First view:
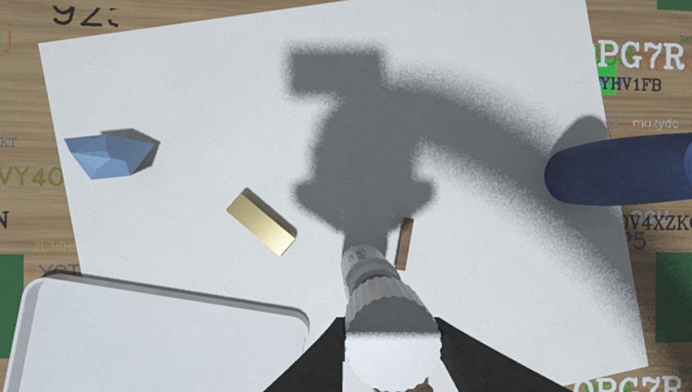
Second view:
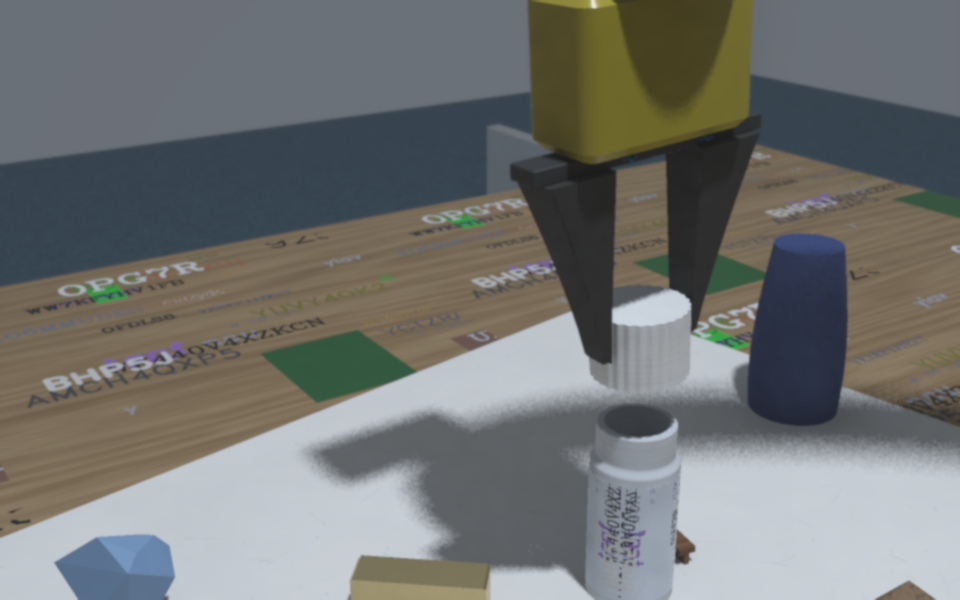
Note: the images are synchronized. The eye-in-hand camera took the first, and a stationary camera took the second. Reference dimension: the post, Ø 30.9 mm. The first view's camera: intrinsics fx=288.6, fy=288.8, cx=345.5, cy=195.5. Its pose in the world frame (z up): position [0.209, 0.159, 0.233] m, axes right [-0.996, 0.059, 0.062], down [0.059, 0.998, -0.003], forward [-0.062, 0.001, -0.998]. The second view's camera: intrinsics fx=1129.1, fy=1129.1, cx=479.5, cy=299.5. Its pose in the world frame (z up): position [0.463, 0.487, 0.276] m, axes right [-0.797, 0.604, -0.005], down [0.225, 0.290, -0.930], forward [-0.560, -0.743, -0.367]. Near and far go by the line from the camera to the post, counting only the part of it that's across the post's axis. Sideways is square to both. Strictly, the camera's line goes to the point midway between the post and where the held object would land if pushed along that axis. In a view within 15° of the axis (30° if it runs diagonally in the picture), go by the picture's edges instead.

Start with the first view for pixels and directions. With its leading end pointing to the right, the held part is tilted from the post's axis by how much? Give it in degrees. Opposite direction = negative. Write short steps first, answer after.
Leading end at [384, 315]
20 mm back along its center line: [390, 335]
If it were straight, that would be at [393, 335]
The difference has a component of 2.8 px to the left
At about 2.48 px/mm, that's 2.8 / 2.48 = 1.1 mm
Its tail end leans asin(1.1 / 20) = 3° that way, so its leading end points to the right
Answer: 3
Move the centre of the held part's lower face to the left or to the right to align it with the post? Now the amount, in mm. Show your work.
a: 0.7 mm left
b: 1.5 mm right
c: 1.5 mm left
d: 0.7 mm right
Leading end at [384, 315], post at [378, 296]
Gap along the axis ≈ 22.4 mm
Pushed straight on, it lands at [376, 298]
Its miss has a component of 2.8 px to the left
Scale that way ≈ 1.82 px/mm
Offset = 2.8 / 1.82 = 1.5 mm
Answer: b
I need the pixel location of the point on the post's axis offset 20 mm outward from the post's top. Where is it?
[385, 311]
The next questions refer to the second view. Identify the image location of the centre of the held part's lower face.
[639, 369]
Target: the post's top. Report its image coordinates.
[637, 420]
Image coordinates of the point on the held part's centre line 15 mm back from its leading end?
[639, 333]
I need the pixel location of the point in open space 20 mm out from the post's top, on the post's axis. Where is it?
[639, 373]
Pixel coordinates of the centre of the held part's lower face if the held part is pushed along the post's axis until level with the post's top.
[636, 422]
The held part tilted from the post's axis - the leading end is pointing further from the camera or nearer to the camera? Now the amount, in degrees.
further, 3°
